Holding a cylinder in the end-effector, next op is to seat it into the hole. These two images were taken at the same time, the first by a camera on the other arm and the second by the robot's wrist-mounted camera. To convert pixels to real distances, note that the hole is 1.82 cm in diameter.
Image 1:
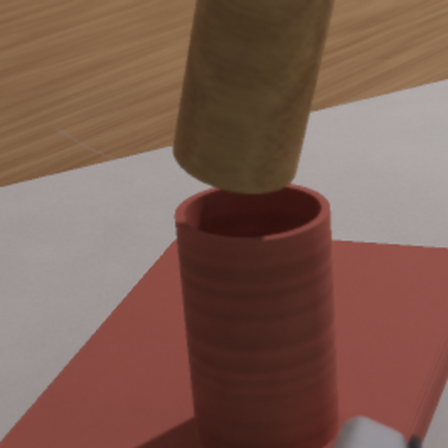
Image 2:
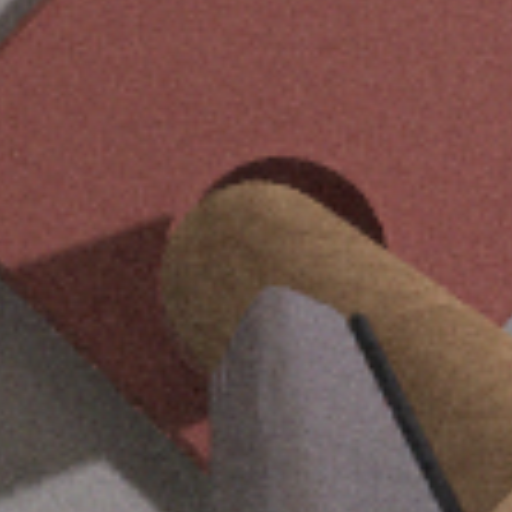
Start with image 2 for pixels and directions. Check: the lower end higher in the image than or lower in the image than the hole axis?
Lower
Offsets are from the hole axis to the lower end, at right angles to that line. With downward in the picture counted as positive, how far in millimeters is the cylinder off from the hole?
+2.3 mm
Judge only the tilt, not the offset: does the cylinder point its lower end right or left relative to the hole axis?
Left
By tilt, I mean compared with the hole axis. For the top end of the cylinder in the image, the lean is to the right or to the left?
right
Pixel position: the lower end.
(255, 276)
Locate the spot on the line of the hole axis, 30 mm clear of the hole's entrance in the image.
(314, 220)
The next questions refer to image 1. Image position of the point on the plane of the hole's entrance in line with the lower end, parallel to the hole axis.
(239, 220)
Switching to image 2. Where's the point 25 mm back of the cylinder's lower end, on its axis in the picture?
(322, 338)
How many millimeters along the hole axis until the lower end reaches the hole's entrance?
8.5 mm
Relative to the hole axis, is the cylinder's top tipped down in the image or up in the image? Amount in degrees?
16° down
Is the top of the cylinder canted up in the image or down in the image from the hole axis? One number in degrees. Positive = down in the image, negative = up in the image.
16
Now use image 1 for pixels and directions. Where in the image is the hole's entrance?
(252, 210)
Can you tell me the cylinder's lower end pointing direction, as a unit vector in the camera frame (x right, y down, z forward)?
[-0.23, 0.75, 0.62]
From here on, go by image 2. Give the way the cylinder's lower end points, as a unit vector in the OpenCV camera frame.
[-0.09, -0.12, 0.99]
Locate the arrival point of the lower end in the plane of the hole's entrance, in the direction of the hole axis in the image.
(249, 285)
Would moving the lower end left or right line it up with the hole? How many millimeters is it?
3.0 mm right
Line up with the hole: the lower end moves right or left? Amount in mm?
3.0 mm right
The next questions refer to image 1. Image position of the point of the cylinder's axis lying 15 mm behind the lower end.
(255, 52)
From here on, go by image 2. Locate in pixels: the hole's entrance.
(283, 259)
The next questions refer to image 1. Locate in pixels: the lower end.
(235, 158)
